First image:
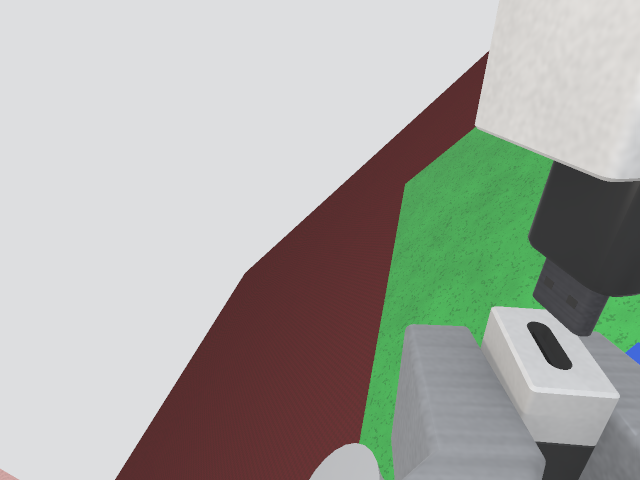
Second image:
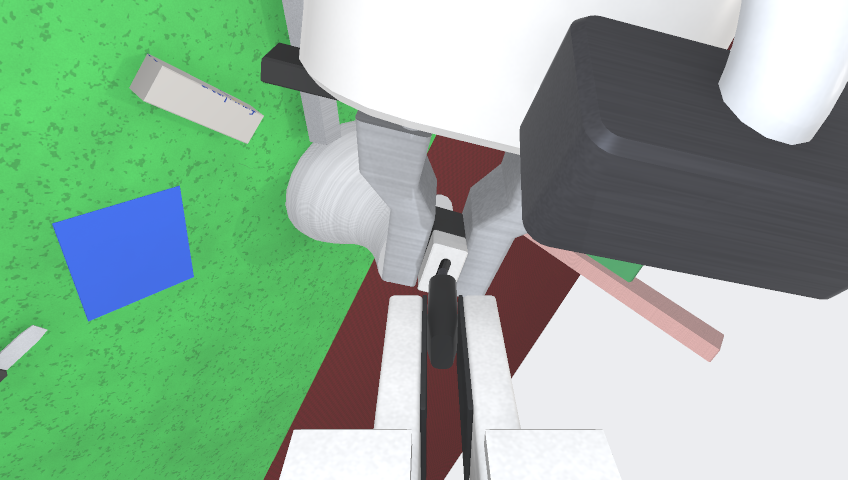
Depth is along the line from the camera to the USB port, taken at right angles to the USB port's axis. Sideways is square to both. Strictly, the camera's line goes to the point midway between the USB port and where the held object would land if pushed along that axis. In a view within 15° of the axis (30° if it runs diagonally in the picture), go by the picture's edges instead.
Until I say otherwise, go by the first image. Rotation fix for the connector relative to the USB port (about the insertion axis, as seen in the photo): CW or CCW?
CW
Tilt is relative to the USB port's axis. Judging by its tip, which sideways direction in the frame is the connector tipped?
Left
